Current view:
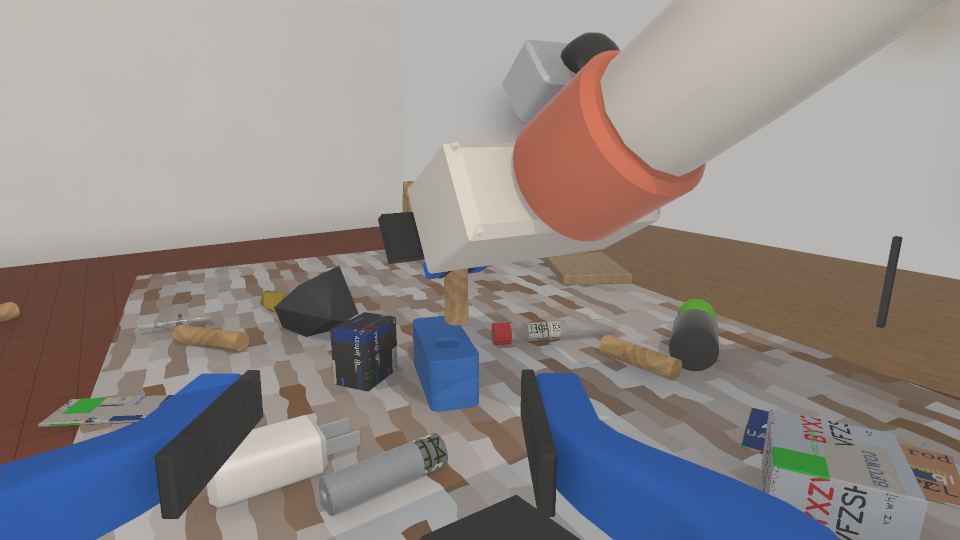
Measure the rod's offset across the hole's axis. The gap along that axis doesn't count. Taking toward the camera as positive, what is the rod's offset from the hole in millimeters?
-2.2 mm
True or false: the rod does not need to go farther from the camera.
True
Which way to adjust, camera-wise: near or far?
Near.
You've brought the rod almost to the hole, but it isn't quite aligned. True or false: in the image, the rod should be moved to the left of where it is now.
True
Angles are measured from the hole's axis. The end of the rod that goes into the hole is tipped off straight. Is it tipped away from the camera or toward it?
away
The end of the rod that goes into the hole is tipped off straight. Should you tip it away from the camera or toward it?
toward
